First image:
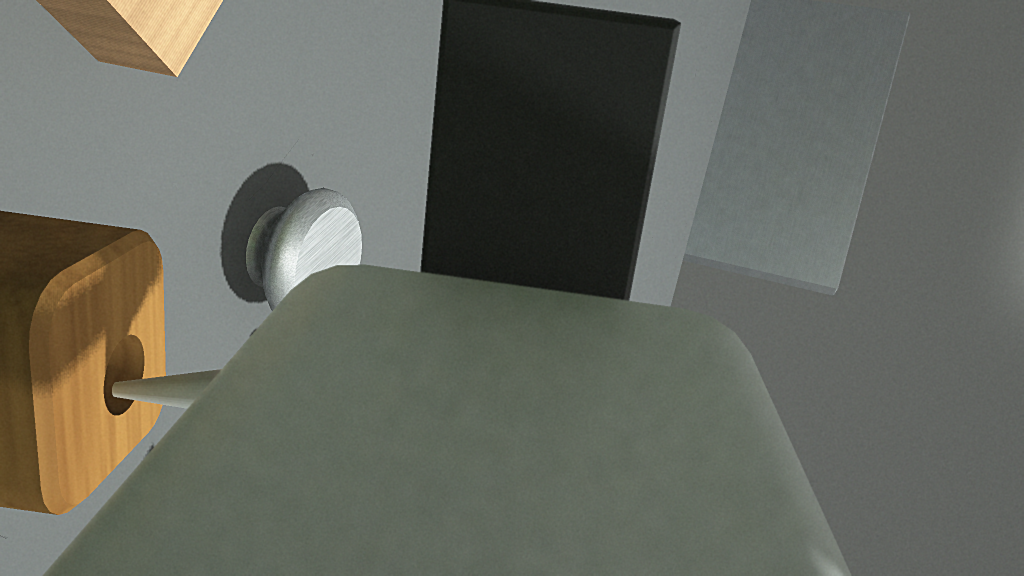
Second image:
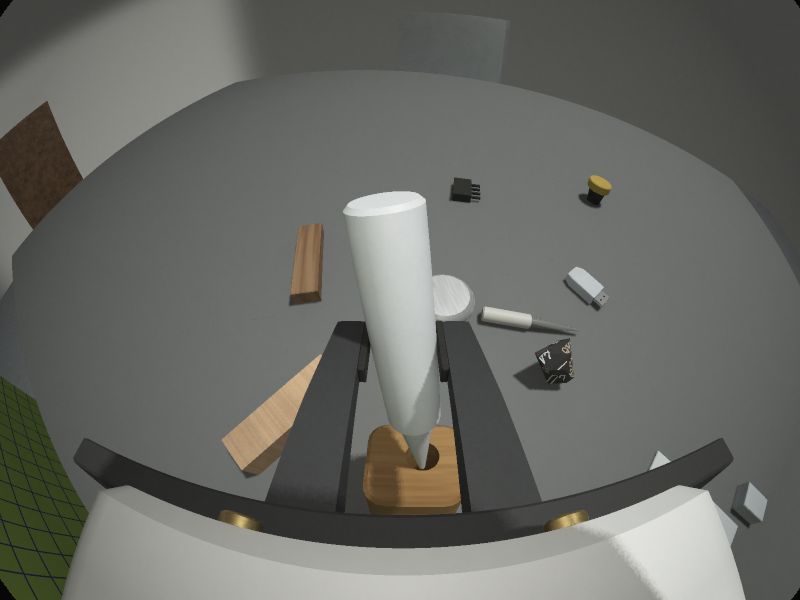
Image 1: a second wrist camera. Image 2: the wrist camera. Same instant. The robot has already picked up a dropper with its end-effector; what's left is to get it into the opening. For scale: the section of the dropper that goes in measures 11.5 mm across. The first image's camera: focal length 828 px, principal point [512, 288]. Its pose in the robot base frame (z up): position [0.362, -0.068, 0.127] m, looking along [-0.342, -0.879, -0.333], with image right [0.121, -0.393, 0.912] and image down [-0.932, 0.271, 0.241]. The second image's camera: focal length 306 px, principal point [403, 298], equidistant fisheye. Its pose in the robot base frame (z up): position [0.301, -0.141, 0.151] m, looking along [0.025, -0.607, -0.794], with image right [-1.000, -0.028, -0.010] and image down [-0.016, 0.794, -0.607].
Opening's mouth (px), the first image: [125, 374]
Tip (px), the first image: [115, 389]
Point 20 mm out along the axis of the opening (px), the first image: [246, 391]
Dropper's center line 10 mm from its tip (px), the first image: [179, 390]
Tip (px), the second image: [422, 466]
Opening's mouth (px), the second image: [422, 455]
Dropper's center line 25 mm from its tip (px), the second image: [416, 430]
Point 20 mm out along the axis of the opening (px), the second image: [425, 429]
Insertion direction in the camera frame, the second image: [0.00, 0.84, 0.54]
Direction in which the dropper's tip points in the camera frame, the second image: [0.11, 0.86, 0.50]
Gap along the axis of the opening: 1.3 mm
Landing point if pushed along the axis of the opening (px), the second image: [421, 467]
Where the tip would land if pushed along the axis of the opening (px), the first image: [107, 388]

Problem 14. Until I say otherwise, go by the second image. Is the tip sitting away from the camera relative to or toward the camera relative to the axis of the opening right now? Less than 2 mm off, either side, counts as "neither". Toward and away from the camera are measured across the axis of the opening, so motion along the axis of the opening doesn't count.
Toward

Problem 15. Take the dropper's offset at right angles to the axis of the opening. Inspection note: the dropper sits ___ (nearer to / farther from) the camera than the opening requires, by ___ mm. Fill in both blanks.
Nearer to, 5.4 mm

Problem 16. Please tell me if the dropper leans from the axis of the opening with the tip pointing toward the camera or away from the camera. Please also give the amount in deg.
Toward, 1°

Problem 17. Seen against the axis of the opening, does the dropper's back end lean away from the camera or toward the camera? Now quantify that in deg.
Away, 1°

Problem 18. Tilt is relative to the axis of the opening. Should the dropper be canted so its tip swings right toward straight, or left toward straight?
Left
